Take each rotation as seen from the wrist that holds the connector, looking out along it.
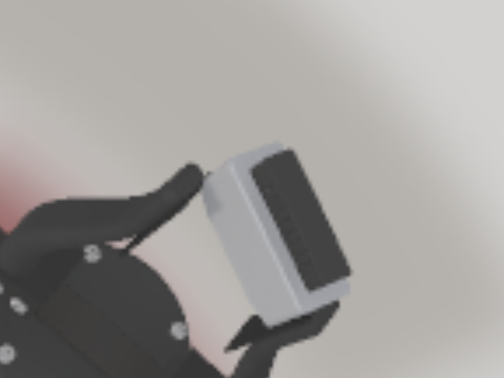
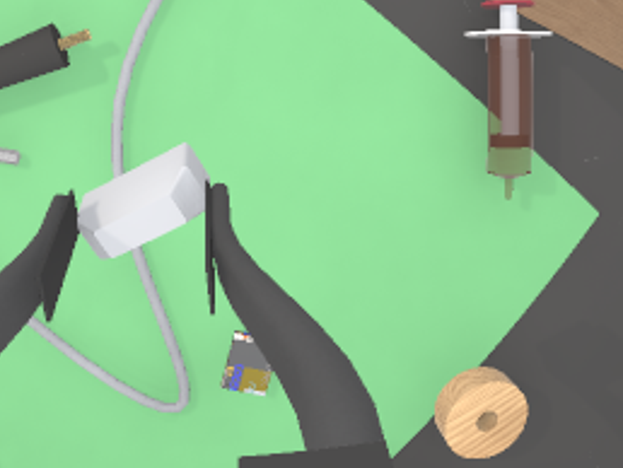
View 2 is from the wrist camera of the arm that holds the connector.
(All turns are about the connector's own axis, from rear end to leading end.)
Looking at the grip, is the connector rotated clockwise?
No
